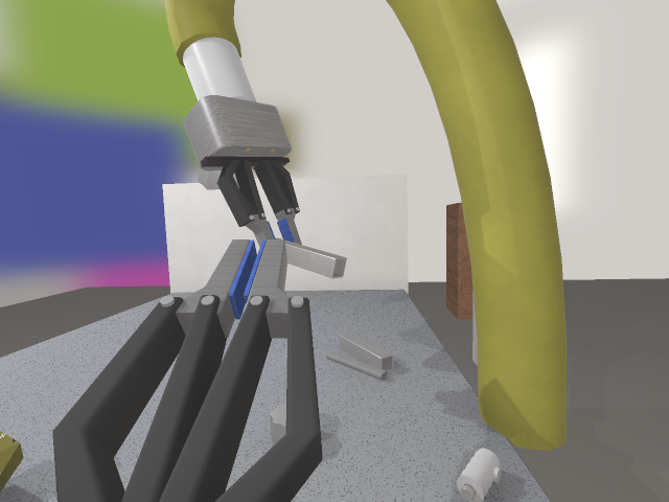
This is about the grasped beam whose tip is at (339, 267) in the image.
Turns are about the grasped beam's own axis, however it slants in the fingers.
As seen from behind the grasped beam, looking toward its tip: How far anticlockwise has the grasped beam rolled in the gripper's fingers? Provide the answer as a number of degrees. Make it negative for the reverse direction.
+14
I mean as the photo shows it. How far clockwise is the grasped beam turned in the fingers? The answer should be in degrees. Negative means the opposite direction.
+14
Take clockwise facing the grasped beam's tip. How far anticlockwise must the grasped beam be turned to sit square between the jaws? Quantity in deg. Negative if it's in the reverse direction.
+14
